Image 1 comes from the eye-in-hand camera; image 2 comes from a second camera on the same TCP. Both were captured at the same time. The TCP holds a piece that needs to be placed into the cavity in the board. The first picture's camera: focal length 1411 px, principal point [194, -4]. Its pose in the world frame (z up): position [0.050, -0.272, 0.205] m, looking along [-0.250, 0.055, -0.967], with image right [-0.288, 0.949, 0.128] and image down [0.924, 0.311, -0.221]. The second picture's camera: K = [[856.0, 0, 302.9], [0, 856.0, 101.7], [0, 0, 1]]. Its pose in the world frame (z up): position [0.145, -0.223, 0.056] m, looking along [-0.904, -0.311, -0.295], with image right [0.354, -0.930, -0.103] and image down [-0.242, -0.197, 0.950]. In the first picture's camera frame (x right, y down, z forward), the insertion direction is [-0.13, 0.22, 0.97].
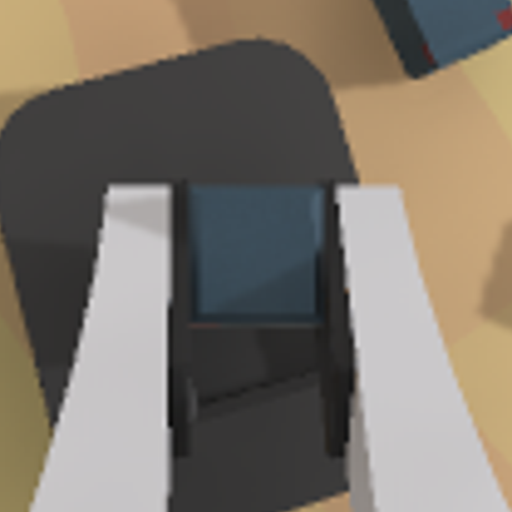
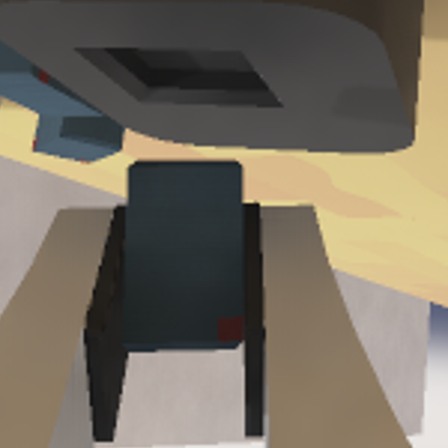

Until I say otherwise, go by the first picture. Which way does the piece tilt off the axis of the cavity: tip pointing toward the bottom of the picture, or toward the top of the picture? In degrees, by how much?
Down, 1°

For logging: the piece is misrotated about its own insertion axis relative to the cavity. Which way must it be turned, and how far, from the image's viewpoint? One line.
counterclockwise 16 degrees

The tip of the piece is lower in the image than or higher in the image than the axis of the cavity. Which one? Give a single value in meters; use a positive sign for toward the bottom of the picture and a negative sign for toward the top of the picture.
-0.0056
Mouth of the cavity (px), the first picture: [248, 315]
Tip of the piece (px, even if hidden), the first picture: [248, 267]
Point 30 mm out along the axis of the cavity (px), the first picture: [294, 314]
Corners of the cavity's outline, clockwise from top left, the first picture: [161, 265], [294, 226], [335, 365], [200, 407]
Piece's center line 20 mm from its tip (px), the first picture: [255, 256]
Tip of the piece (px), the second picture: [189, 169]
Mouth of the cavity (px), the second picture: [185, 79]
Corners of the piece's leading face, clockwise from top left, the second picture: [136, 160], [235, 159], [236, 177], [147, 178]
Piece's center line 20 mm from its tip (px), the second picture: [187, 326]
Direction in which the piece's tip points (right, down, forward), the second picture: [-0.02, -0.96, 0.27]
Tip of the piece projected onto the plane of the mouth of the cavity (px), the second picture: [200, 94]
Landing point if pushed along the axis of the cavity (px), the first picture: [235, 270]
